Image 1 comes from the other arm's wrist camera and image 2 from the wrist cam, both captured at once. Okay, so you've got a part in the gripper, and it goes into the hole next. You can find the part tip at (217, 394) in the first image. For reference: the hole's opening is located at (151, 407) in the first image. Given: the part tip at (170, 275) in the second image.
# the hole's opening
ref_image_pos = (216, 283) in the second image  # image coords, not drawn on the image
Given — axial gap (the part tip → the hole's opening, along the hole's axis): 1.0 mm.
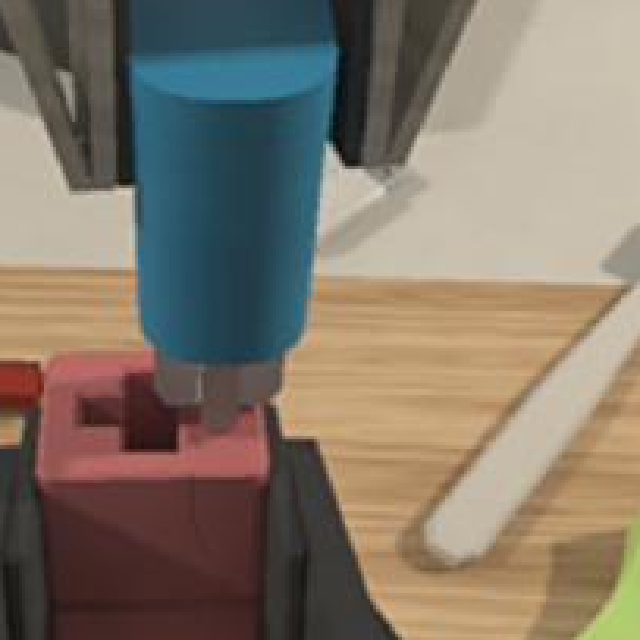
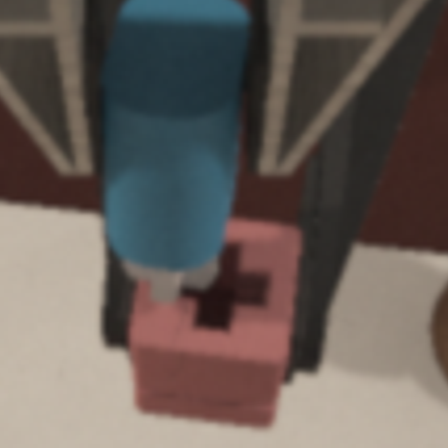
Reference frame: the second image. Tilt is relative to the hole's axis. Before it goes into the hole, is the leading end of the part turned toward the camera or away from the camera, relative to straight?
toward
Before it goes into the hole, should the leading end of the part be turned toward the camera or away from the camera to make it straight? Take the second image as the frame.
away
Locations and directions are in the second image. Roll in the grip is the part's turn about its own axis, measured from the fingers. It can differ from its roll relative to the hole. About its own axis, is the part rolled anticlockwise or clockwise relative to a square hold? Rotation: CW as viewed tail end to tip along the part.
Clockwise
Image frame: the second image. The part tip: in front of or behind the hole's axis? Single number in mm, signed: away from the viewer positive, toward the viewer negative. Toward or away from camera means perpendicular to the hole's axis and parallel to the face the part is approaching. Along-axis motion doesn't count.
0
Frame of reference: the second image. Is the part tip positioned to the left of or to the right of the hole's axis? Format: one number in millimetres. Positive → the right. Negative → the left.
-6
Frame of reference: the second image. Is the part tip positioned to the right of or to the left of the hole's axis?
Left
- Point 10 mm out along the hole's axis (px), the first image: (149, 309)
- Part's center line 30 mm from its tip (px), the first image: (227, 99)
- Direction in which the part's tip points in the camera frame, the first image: [0.01, 0.68, 0.74]
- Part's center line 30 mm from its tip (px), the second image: (175, 96)
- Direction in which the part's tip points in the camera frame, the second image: [-0.02, 0.65, 0.76]
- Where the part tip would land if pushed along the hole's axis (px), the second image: (170, 279)
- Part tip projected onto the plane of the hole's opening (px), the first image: (217, 403)
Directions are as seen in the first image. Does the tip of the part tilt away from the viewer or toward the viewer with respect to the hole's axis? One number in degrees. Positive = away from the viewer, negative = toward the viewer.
11
